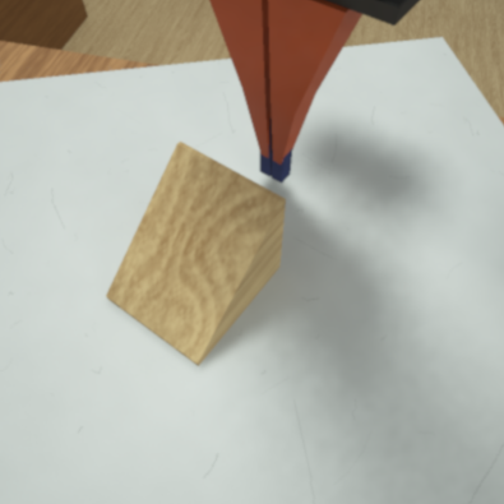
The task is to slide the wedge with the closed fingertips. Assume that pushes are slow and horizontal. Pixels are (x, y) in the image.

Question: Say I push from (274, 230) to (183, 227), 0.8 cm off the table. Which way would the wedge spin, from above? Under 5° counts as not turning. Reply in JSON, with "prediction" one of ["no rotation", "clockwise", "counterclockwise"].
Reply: {"prediction": "counterclockwise"}
